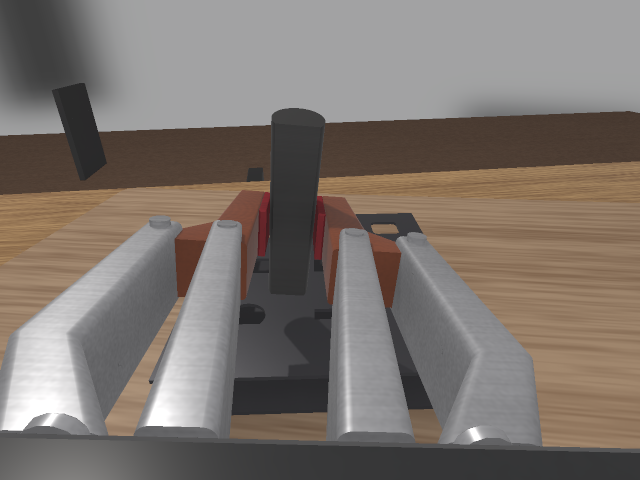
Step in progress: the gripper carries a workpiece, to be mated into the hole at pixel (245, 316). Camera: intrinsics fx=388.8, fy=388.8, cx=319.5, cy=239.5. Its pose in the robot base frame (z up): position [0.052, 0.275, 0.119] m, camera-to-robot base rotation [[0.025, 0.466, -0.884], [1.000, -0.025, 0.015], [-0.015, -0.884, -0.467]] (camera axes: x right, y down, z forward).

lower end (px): [287, 286]
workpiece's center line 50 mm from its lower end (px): [294, 175]
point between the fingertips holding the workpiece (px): [292, 214]
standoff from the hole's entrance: 14 mm
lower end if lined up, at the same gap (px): [241, 287]
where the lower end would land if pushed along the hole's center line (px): [289, 315]
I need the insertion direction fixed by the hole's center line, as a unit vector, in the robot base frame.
[0.00, 0.00, -1.00]
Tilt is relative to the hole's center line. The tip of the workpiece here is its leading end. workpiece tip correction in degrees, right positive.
4
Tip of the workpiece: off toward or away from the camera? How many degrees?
Away, 13°
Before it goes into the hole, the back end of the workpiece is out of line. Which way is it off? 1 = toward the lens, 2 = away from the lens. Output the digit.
1
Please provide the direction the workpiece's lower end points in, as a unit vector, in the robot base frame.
[-0.22, -0.11, -0.97]
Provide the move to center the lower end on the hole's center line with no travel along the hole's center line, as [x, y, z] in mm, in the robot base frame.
[-0.2, -18.1, 0.0]
